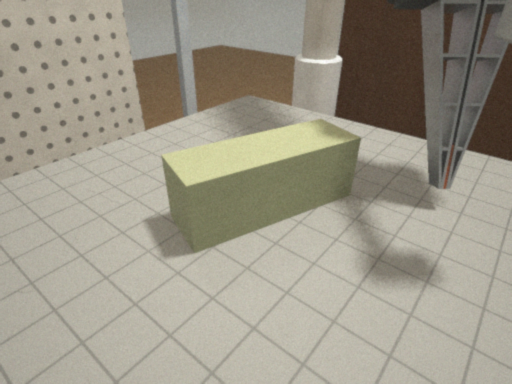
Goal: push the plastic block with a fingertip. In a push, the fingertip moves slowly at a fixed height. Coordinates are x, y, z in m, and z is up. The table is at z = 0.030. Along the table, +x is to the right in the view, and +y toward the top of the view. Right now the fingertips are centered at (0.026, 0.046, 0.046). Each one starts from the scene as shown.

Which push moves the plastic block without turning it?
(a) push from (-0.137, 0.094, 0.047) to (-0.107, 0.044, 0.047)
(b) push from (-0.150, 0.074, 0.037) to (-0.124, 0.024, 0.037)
(a)
